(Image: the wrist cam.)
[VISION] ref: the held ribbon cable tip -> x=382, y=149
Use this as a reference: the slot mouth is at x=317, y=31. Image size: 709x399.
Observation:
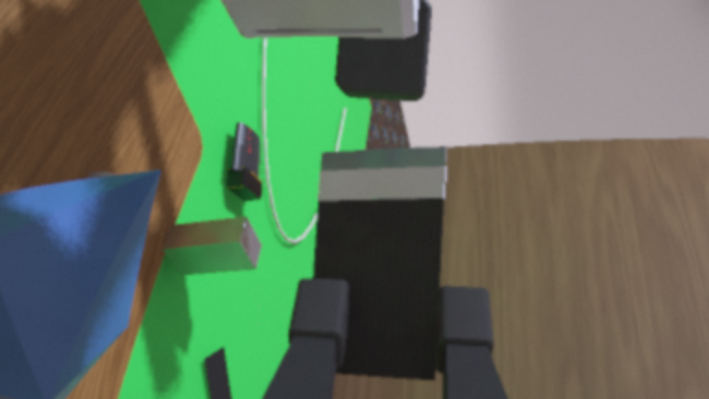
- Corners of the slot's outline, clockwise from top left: x=254, y=30, x=380, y=29, x=381, y=33, x=256, y=34
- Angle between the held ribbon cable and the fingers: 42.5°
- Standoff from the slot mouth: 27 mm
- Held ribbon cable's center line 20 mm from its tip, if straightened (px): x=374, y=250
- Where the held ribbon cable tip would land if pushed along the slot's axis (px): x=392, y=29

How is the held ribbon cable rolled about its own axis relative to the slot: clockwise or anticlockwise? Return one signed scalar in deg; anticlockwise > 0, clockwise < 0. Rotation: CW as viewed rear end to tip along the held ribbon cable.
15.2

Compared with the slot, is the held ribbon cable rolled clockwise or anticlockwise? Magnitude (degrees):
15.2° anticlockwise

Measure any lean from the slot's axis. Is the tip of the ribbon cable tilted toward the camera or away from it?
toward

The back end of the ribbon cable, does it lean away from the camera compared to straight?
Yes

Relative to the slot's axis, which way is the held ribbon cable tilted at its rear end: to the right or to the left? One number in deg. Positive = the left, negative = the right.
-0.8

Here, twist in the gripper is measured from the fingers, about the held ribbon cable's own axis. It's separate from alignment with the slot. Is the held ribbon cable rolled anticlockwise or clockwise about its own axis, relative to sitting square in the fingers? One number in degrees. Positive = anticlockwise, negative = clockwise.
19.2

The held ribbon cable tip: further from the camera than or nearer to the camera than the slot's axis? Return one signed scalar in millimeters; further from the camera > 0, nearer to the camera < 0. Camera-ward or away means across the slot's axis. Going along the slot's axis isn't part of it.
-4

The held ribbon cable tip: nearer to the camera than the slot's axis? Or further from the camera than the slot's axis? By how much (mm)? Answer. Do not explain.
4 mm nearer
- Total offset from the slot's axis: 16 mm
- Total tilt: 2.5°
